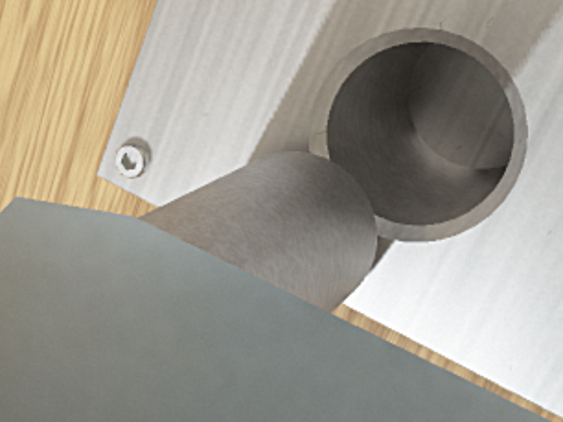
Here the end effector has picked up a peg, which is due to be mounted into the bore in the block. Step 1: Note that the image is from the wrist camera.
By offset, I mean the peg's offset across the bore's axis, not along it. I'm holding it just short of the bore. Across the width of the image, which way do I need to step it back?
To the right.
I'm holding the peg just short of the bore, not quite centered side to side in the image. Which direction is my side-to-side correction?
Rightward.
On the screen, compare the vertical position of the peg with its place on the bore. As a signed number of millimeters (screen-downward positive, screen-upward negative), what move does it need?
-14.8 mm
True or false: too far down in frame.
True
